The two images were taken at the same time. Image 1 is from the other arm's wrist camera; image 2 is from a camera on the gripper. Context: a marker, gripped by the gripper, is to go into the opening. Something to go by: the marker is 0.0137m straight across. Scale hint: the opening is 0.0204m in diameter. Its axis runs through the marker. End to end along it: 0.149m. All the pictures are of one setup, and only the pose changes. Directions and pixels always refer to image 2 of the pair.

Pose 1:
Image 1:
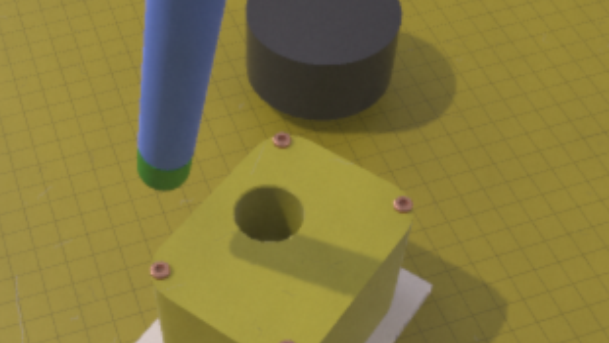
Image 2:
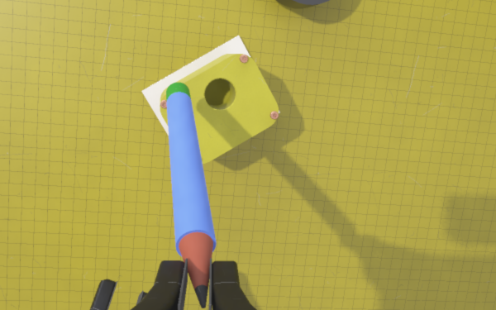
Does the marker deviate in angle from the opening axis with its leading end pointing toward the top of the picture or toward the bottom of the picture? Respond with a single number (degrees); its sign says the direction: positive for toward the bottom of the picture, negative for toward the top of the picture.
-20

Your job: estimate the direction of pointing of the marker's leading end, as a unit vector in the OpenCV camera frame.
[-0.12, -0.49, 0.86]

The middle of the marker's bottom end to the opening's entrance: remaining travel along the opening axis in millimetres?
29 mm

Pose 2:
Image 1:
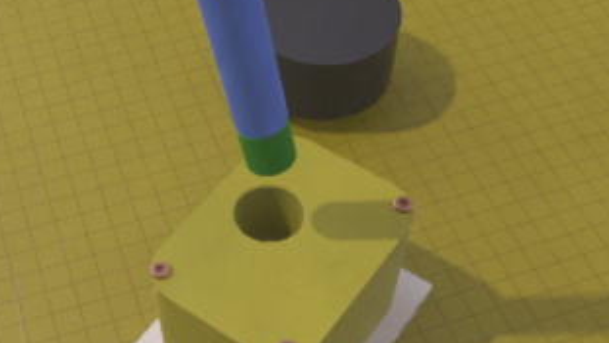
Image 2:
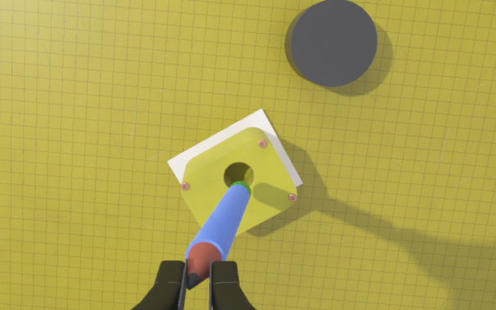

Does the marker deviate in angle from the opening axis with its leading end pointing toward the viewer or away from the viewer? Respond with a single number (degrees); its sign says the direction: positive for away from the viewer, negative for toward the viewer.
+9

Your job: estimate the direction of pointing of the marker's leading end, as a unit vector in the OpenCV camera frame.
[0.16, -0.05, 0.99]

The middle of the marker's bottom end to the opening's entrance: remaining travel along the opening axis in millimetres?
25 mm

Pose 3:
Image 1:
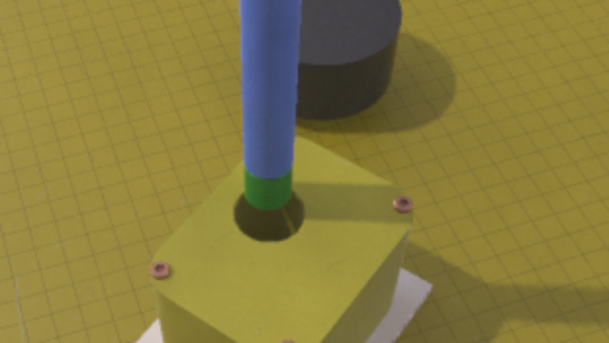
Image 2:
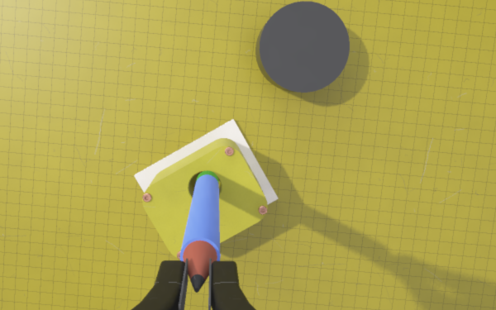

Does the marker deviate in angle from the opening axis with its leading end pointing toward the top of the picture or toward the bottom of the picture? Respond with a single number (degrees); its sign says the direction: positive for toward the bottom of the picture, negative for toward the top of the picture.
0

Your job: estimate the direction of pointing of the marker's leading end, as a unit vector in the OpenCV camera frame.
[0.01, -0.09, 1.00]

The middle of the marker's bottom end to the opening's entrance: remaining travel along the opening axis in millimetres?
3 mm

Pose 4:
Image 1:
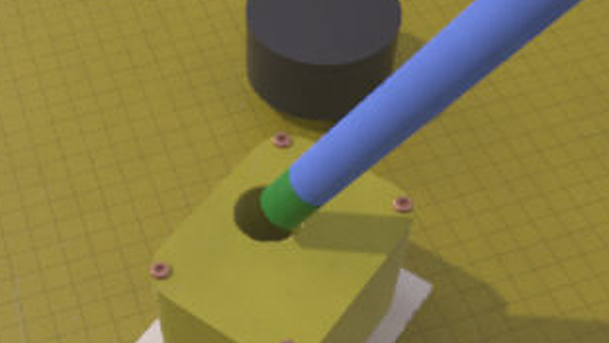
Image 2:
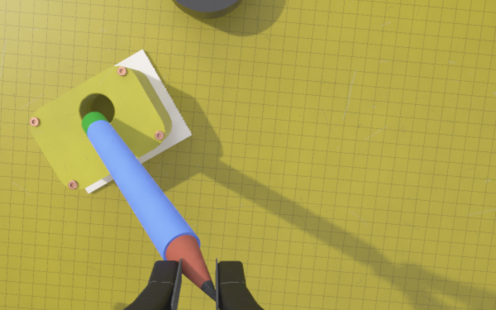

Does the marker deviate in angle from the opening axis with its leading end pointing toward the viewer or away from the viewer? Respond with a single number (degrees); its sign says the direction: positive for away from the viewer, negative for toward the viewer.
+24

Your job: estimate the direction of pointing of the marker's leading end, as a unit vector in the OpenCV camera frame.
[-0.46, -0.36, 0.81]

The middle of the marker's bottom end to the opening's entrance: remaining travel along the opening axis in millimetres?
9 mm
